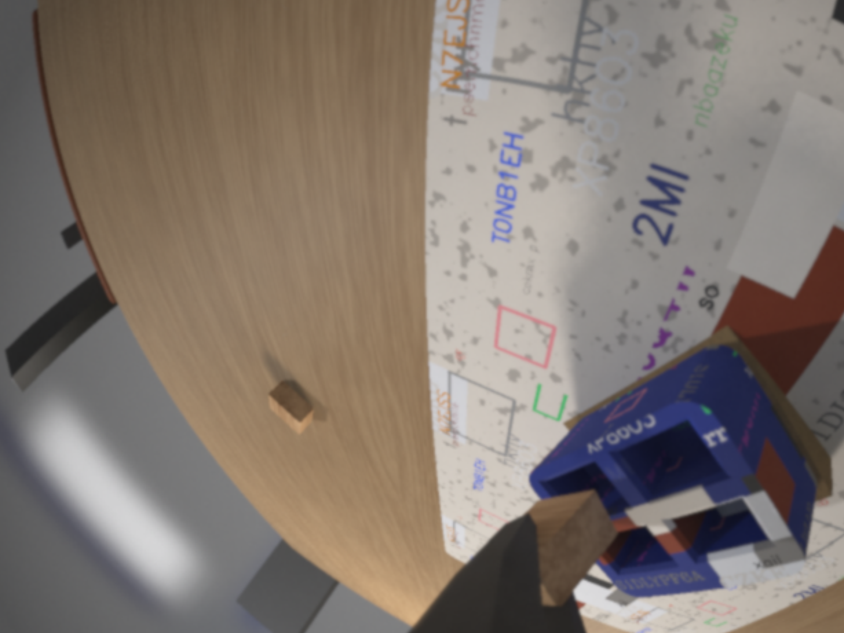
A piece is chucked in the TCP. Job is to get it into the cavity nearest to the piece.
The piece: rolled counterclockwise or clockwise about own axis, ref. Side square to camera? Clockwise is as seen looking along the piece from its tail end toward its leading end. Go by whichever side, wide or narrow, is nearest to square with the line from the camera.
Clockwise
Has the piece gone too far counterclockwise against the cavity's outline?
No
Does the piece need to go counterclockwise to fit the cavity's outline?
Yes
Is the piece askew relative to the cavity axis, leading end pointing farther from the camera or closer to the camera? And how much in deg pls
Farther, 5.5°
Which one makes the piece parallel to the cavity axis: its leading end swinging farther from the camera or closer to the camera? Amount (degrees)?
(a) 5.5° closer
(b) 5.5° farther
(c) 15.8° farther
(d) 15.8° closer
a
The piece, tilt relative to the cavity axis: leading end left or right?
Right
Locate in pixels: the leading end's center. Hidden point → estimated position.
(577, 514)
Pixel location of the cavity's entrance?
(582, 494)
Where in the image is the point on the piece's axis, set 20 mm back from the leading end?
(546, 549)
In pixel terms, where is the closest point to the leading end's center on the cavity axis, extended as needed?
(570, 510)
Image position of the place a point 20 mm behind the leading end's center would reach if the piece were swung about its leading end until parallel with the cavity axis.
(547, 553)
